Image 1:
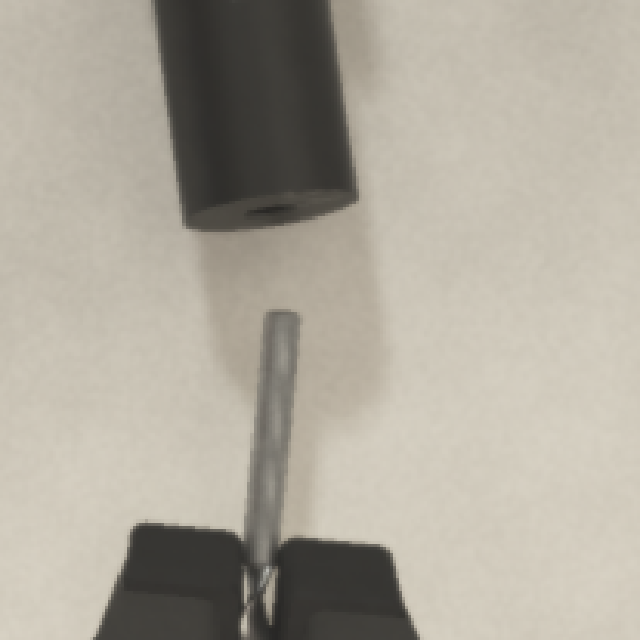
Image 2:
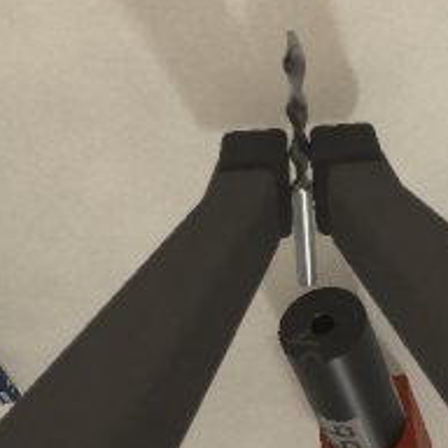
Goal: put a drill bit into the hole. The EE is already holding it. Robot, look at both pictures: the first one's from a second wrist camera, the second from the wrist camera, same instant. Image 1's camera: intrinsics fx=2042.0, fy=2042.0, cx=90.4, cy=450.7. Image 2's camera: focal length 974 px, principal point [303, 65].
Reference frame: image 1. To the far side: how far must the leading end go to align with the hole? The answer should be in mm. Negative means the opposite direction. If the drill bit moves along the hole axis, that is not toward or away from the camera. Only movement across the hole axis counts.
-2
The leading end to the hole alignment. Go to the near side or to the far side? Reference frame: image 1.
near side
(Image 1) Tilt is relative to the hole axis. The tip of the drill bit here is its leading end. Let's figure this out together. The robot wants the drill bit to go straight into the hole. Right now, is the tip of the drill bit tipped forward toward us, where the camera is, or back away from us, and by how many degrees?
Back away from us, 2 degrees.
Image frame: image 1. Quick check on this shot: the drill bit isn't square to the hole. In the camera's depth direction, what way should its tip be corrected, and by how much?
Toward the camera, 2°
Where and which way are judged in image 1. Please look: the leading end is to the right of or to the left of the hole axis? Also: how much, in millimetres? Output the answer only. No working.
0 mm
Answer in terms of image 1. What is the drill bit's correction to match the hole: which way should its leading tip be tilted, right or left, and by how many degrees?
Left, 13 degrees
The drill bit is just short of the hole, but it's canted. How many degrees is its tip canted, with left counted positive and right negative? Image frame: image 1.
-13°
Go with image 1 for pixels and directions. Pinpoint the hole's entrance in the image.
[270, 211]
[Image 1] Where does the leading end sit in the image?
[282, 312]
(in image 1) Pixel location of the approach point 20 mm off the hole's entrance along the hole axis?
[302, 426]
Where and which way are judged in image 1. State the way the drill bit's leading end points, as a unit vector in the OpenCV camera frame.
[0.10, -0.99, 0.09]
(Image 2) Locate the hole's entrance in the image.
[321, 323]
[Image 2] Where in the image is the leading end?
[307, 280]
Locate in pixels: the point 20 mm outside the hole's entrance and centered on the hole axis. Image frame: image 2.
[289, 250]
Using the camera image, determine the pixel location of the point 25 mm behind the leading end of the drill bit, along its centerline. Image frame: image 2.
[300, 177]
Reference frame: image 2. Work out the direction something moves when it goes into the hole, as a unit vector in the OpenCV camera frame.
[0.28, 0.76, 0.58]
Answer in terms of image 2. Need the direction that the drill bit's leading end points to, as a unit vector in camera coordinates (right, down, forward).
[0.04, 0.79, 0.61]
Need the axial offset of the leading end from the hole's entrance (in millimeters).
9
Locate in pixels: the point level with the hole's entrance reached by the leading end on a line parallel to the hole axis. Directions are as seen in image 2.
[321, 312]
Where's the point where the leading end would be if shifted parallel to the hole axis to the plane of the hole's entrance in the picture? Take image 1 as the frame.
[268, 216]
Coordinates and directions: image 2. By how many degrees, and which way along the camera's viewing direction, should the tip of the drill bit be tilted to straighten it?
4° toward the camera
